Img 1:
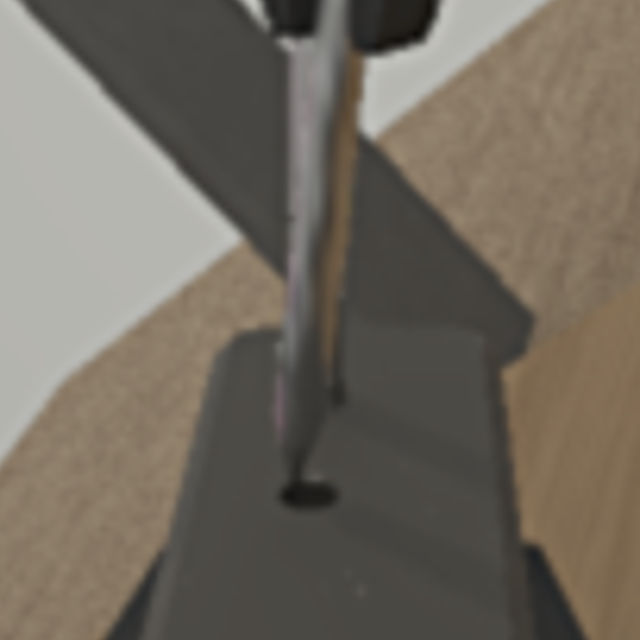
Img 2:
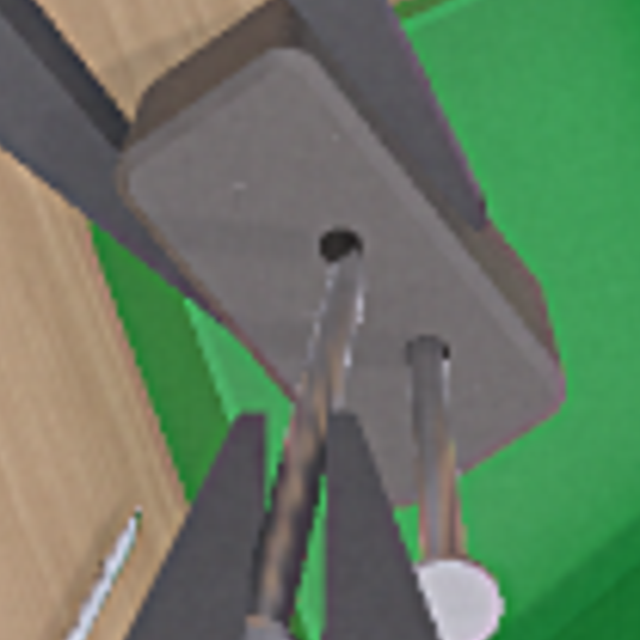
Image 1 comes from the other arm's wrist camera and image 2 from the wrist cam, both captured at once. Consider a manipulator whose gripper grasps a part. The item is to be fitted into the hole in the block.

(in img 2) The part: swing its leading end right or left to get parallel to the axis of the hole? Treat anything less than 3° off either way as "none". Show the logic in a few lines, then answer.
Leading end at (355, 250)
50 mm back along its center line: (278, 565)
If it were straight, that would be at (357, 548)
The difference has a component of 79.4 px left
At about 13.53 px/mm, that's 79.4 / 13.53 = 5.9 mm
Its tail end leans asin(5.9 / 50) = 7° that way, so its leading end points right
=> left
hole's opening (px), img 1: (309, 492)
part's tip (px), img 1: (292, 483)
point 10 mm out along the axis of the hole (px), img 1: (307, 364)
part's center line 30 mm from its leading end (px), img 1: (334, 97)
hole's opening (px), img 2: (340, 249)
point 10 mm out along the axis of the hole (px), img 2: (339, 294)
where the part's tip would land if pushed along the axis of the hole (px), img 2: (355, 249)
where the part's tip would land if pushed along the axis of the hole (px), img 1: (292, 485)
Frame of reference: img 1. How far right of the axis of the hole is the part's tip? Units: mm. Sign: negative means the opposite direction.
-1.2
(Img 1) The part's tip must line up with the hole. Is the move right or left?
right
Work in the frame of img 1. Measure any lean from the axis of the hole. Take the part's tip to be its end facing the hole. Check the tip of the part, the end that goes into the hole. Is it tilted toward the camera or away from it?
Away from it
